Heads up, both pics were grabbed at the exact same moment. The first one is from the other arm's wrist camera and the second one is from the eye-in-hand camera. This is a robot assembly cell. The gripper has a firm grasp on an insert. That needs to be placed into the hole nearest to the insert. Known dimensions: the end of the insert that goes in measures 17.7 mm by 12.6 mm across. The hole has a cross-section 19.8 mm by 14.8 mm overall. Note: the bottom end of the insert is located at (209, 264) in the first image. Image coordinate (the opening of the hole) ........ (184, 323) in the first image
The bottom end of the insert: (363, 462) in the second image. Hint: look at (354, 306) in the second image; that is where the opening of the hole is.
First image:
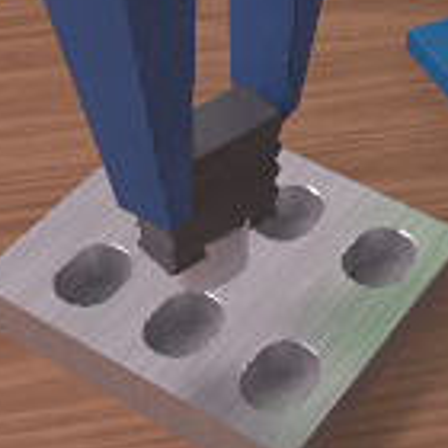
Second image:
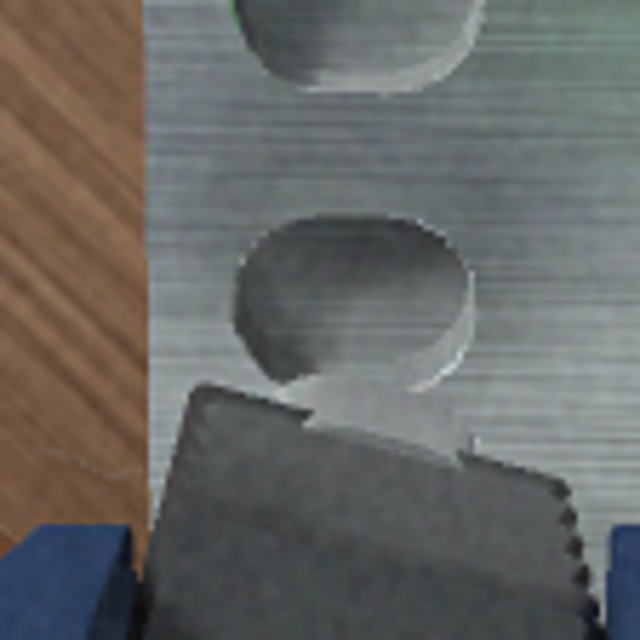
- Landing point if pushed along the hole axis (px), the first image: (210, 333)
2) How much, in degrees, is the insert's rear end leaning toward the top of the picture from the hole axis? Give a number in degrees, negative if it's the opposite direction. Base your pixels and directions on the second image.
0.0
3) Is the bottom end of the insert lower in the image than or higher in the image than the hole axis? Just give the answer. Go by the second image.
Lower
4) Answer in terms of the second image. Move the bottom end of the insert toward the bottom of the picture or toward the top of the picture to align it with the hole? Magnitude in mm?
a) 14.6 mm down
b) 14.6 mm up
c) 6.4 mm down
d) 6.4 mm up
d
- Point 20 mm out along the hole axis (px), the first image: (181, 259)
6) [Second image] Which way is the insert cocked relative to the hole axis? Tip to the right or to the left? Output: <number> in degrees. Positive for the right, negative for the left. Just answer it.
0.0
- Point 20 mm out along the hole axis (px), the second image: (352, 372)
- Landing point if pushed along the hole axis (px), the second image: (363, 381)
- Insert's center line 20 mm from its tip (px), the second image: (362, 556)
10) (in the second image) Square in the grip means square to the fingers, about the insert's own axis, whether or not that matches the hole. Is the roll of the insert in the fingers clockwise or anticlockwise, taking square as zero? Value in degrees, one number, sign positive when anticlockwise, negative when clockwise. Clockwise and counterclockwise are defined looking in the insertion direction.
-15.6
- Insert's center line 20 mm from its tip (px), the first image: (208, 191)
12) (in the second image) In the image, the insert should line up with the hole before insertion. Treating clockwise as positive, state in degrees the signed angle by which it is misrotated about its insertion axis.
+14.9°
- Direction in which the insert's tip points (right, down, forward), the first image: [-0.02, 0.60, 0.80]
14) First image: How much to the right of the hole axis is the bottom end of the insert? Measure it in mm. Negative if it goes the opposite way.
5.6
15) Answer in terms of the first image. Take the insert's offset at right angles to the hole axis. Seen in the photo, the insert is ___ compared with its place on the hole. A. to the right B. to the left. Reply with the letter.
A
